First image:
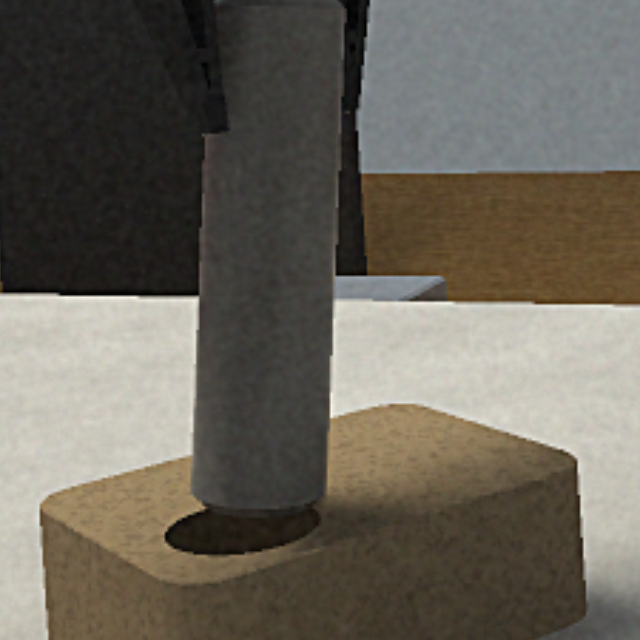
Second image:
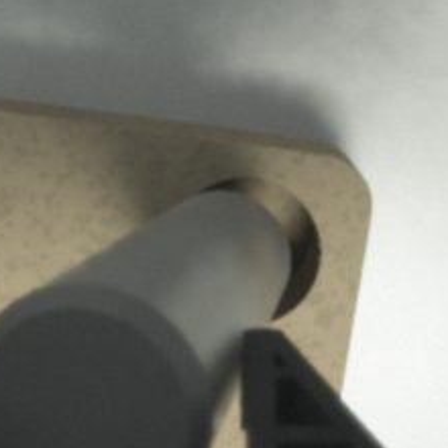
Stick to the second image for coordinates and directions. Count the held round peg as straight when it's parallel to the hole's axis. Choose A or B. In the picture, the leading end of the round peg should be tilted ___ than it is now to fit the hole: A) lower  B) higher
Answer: B

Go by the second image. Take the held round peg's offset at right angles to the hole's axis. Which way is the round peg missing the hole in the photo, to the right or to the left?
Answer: It's missing it to the left.

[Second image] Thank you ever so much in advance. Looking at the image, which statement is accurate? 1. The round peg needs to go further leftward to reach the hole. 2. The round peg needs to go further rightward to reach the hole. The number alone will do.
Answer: 2

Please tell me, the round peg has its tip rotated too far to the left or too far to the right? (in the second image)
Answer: Too far to the right.

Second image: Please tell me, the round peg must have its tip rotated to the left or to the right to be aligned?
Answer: To the left.
